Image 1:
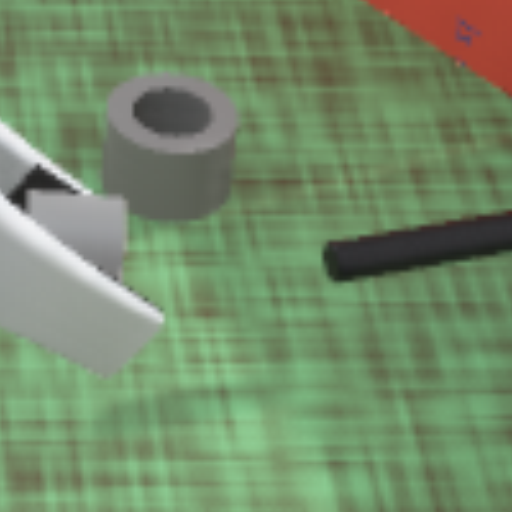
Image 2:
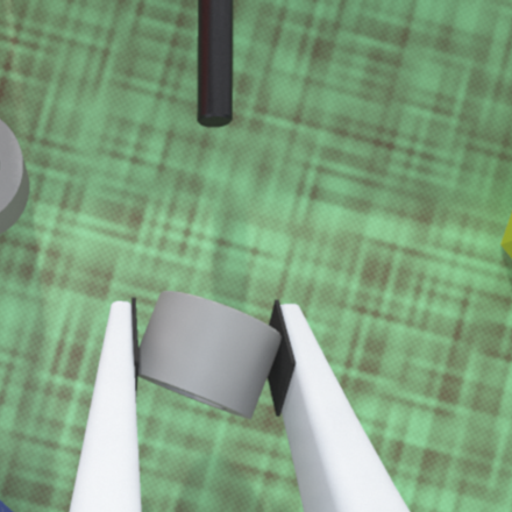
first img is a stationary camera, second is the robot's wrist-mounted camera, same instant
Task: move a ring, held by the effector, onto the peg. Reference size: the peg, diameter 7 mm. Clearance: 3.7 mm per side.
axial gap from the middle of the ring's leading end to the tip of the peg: 38.6 mm
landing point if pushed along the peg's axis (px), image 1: (334, 234)
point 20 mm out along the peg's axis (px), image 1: (220, 282)
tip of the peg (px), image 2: (214, 122)
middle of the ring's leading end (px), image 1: (119, 271)
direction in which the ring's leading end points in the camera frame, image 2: [0.37, -0.93, 0.06]
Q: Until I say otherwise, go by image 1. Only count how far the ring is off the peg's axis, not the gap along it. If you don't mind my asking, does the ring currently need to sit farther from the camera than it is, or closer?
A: farther
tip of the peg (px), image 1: (330, 263)
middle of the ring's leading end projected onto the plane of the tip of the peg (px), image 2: (221, 110)
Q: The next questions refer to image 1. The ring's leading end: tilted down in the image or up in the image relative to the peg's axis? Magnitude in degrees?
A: down, 14.5 degrees
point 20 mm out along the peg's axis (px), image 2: (214, 223)
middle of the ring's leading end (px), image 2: (220, 315)
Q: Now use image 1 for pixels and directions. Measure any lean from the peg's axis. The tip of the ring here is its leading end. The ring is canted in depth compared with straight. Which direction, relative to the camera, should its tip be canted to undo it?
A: Away from the camera
